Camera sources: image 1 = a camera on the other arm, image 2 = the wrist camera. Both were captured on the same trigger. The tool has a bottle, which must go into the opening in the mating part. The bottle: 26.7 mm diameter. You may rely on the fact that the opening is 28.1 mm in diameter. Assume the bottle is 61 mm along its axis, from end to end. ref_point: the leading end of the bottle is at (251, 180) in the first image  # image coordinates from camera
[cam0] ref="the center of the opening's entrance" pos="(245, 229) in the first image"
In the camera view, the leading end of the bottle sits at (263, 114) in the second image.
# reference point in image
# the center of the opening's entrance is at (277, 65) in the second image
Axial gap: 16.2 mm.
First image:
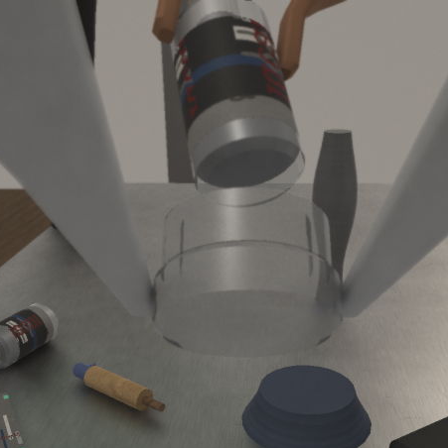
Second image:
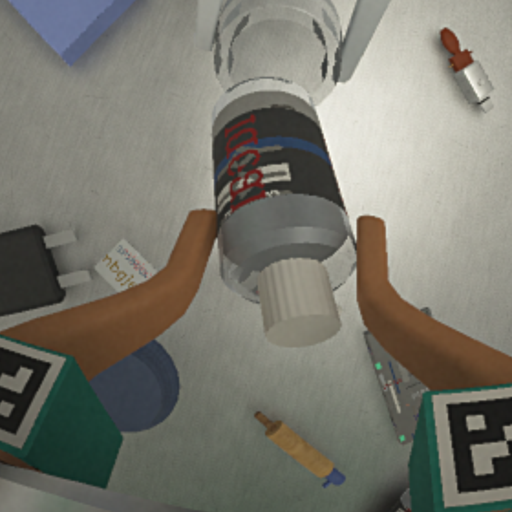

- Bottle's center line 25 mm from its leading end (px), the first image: (233, 99)
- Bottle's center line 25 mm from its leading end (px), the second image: (275, 186)
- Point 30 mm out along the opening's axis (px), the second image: (274, 127)
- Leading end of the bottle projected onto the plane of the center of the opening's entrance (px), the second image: (266, 82)
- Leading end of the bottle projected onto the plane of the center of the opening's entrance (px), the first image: (252, 241)
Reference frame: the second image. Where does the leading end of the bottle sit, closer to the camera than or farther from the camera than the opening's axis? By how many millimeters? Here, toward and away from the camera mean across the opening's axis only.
6.0 mm farther
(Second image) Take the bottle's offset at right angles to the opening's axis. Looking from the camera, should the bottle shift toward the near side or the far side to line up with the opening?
Near side
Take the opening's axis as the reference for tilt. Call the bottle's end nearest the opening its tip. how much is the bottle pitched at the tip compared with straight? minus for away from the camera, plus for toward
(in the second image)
+6°
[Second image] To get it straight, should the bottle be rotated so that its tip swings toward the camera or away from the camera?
Away from the camera
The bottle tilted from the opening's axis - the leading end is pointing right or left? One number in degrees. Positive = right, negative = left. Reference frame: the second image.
-9
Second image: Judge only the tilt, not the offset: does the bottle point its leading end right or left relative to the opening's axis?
Left
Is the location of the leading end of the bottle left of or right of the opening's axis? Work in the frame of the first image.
Right
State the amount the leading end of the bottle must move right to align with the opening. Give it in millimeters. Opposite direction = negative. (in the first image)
-1.5
